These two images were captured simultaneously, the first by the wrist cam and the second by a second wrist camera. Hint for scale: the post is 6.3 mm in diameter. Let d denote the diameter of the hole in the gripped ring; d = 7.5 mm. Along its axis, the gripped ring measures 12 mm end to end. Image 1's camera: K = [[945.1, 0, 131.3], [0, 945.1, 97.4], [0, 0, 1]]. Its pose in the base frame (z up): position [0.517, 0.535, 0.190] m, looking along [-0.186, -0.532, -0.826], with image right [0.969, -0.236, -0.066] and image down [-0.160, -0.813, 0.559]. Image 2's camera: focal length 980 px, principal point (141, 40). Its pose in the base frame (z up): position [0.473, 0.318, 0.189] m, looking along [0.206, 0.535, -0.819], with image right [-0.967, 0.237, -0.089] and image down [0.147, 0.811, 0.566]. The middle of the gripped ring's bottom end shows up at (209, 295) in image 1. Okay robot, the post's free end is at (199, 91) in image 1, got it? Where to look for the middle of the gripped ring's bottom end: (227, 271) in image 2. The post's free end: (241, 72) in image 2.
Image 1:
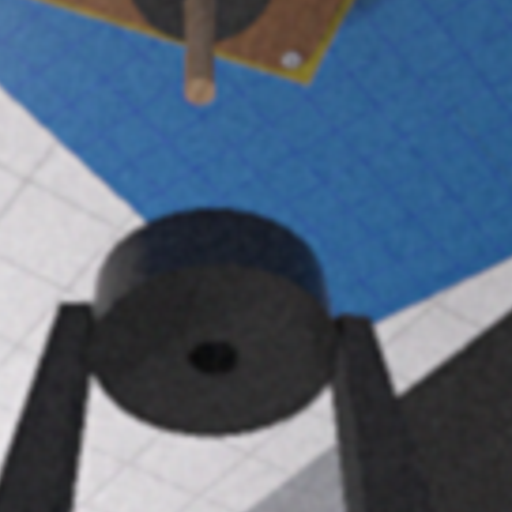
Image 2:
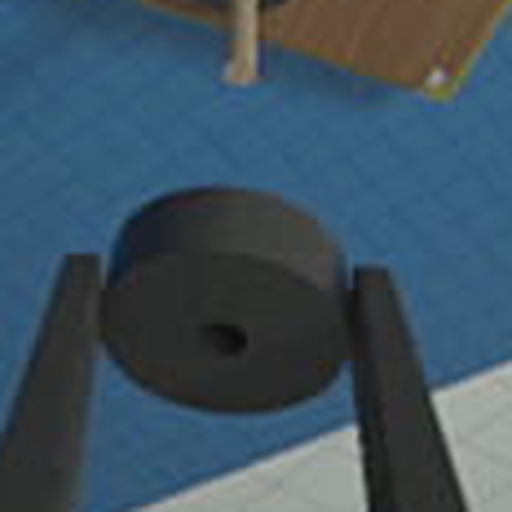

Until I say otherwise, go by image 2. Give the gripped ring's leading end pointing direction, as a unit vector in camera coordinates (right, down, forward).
[0.14, -0.58, 0.80]
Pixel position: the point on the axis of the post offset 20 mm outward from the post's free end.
(240, 138)
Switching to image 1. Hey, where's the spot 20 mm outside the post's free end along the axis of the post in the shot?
(199, 152)
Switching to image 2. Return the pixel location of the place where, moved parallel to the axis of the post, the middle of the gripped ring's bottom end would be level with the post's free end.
(231, 63)
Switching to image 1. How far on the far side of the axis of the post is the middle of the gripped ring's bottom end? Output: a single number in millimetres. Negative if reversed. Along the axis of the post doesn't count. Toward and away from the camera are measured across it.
2.3
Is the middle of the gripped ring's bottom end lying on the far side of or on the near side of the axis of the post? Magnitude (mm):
2.3 mm to the far side
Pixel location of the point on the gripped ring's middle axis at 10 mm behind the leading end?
(212, 344)
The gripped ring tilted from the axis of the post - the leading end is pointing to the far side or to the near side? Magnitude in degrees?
1.0 degrees to the far side
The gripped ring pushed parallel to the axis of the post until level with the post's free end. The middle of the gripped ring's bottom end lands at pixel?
(208, 101)
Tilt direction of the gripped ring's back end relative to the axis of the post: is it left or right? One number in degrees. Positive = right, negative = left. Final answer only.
2.7
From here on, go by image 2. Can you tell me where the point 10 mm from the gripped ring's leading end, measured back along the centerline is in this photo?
(222, 324)
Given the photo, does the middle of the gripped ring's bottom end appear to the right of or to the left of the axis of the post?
left
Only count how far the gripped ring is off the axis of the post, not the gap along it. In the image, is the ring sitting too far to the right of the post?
No
